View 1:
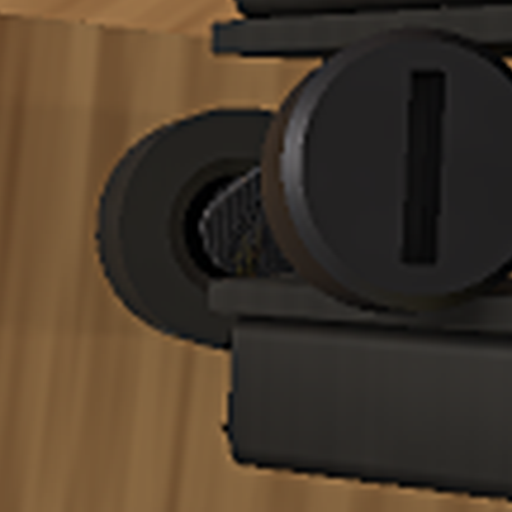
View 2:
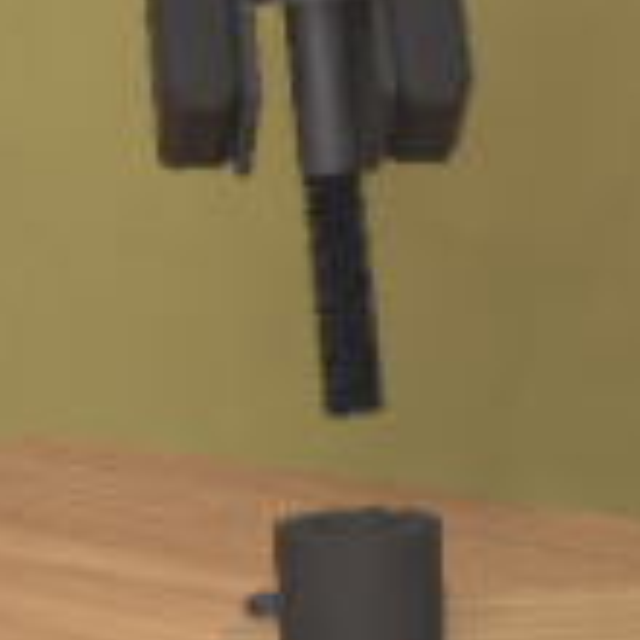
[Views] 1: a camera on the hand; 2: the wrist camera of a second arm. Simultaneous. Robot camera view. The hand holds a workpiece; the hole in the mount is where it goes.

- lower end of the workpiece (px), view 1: (249, 228)
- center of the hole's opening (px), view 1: (239, 228)
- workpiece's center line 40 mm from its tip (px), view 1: (409, 172)
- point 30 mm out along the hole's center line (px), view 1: (338, 226)
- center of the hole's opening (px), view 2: (357, 523)
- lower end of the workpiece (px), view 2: (354, 411)
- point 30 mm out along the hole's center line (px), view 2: (343, 193)
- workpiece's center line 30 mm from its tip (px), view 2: (322, 76)
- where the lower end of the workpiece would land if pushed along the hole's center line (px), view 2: (359, 525)
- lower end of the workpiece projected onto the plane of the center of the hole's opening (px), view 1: (221, 229)
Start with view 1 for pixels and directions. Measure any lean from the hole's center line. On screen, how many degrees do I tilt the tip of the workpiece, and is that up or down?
3.0°, up
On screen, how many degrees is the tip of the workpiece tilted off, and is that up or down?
3.0°, down
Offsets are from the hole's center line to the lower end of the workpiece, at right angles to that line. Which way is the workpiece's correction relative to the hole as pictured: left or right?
Right
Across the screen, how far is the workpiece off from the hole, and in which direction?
1.2 mm to the left
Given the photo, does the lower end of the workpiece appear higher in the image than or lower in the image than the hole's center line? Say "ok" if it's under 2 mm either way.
ok
